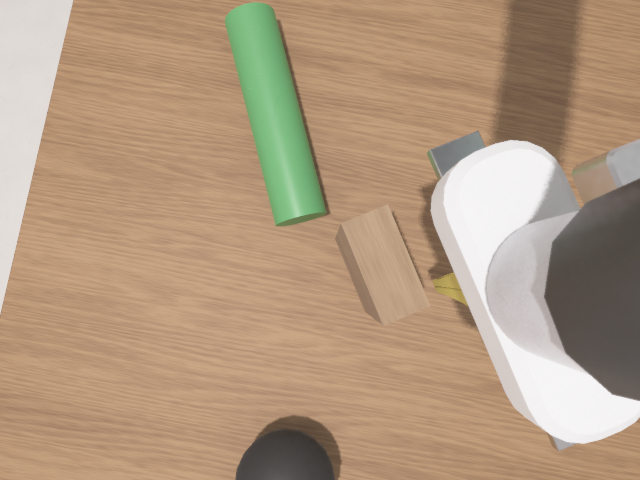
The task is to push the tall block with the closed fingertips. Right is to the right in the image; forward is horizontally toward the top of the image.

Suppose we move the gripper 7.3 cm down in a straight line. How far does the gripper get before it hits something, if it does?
All the way
